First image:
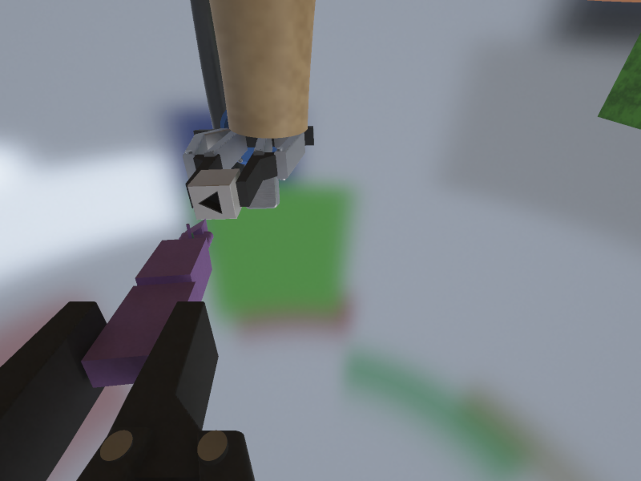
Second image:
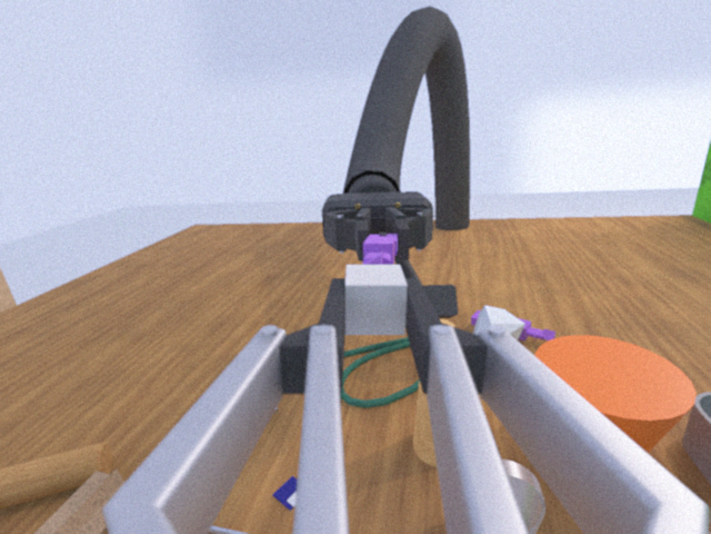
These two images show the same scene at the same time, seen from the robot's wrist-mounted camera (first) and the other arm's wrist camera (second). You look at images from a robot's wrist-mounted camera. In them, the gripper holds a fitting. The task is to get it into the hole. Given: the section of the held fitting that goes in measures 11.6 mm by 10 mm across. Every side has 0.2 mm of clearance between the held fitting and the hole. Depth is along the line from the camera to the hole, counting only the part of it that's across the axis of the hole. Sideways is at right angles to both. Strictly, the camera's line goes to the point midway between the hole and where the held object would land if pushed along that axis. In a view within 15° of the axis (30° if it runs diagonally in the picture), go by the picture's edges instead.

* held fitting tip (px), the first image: (200, 229)
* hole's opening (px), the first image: (212, 203)
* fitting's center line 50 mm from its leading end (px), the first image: (169, 291)
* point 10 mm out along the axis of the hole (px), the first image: (207, 211)
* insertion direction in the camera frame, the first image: [0.00, -0.54, 0.84]
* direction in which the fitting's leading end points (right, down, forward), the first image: [-0.12, -0.44, 0.89]
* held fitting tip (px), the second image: (375, 266)
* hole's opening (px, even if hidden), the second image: (372, 287)
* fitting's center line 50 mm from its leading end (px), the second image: (381, 248)
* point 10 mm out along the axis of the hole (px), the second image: (371, 279)
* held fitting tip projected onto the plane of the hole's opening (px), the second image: (378, 286)
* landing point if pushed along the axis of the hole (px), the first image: (216, 203)
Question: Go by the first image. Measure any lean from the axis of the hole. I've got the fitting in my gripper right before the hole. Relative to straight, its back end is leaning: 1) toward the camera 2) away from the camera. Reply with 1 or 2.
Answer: 1
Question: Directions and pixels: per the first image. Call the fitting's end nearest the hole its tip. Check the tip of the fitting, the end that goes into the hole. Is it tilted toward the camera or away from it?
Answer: Away from it
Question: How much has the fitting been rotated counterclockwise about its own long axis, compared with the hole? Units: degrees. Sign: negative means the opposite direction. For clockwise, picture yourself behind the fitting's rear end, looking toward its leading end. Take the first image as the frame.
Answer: -1.8
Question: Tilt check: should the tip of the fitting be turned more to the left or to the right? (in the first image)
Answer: right
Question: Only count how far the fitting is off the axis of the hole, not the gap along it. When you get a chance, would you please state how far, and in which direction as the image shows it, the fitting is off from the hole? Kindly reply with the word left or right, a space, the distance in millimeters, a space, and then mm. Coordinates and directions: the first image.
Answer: right 2 mm
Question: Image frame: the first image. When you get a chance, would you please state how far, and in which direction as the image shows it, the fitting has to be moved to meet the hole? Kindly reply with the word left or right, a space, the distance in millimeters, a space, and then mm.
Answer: left 2 mm
